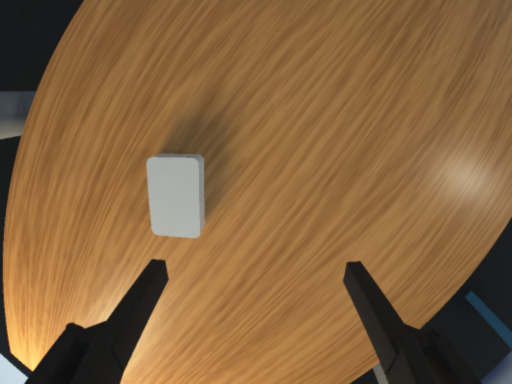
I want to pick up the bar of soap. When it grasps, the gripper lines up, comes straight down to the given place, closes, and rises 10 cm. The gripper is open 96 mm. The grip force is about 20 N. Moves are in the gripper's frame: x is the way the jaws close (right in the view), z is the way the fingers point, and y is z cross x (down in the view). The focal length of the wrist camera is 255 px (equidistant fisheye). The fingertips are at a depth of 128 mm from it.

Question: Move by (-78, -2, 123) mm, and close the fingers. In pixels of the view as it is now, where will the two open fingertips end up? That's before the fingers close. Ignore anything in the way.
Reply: (135, 196) and (225, 197)

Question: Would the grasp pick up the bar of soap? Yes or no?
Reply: Yes
